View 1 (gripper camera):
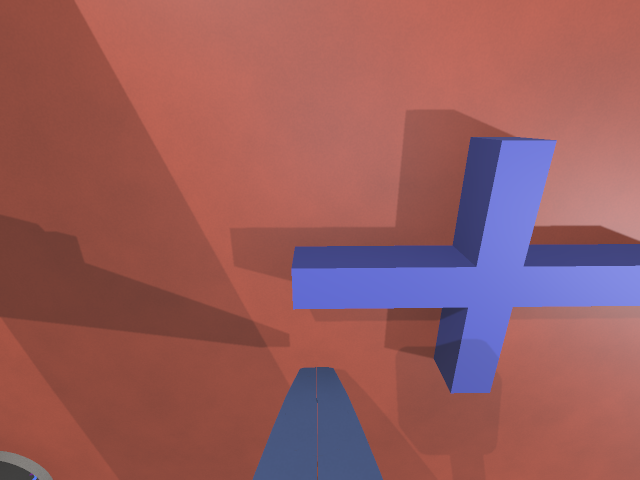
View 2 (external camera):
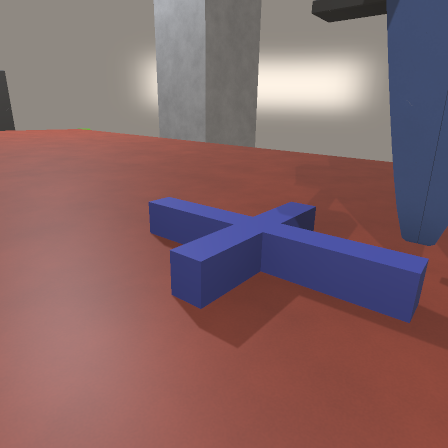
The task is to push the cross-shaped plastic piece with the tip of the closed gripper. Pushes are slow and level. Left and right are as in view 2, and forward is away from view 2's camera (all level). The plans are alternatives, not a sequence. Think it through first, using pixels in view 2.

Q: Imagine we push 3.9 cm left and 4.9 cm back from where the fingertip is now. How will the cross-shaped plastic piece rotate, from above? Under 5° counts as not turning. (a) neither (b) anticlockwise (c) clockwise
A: Center of mass: (256, 242)
Path: (418, 241) to (387, 288)
Looking along the push, its line passes 6.9 cm left of the center of mass.
Pushing on the left turns it clockwise.
Answer: c

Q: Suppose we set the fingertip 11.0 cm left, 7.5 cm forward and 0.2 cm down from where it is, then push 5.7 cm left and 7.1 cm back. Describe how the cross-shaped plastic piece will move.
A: Center of mass: (256, 242)
Path: (212, 204) to (99, 237)
Looking along the push, its line passes 6.4 cm right of the center of mass.
Pushing on the right turns it counterclockwise.
Answer: It slides, and turns counterclockwise by about 40° (seen from above).

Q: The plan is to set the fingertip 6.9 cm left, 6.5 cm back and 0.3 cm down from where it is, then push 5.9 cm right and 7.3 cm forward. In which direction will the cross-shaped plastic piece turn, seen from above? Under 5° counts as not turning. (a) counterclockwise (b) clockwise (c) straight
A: Center of mass: (256, 242)
Path: (319, 318) to (390, 241)
Looking along the push, its line passes 5.6 cm right of the center of mass.
Pushing on the right turns it counterclockwise.
Answer: a

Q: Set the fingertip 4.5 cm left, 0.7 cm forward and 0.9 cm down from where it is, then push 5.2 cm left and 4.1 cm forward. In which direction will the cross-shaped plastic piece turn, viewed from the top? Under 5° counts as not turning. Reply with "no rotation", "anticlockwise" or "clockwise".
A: Center of mass: (256, 242)
Path: (326, 252) to (230, 226)
Looking along the push, its line passes 2.4 cm right of the center of mass.
Pushing on the right turns it counterclockwise.
Answer: anticlockwise

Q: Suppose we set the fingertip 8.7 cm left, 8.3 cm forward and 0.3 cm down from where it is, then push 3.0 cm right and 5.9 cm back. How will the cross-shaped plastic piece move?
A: Center of mass: (256, 242)
Path: (242, 203) to (298, 230)
Looking along the push, its line passes 3.2 cm left of the center of mass.
Pushing on the left turns it clockwise.
Answer: It slides, and turns clockwise by about 20° (seen from above).

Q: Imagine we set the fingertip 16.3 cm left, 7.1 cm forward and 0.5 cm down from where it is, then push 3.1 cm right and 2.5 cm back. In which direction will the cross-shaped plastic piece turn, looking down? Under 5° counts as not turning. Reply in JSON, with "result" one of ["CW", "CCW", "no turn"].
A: Center of mass: (256, 242)
Path: (138, 209) to (177, 220)
Looking along the push, its line passes 0.1 cm left of the center of mass.
That leaves almost no lever to turn it.
Answer: {"result": "no turn"}

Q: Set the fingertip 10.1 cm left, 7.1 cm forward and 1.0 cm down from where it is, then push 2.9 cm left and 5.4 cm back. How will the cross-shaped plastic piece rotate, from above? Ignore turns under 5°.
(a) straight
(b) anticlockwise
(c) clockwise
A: Center of mass: (256, 242)
Path: (224, 216) to (174, 244)
Looking along the push, its line passes 4.6 cm right of the center of mass.
Pushing on the right turns it counterclockwise.
Answer: b
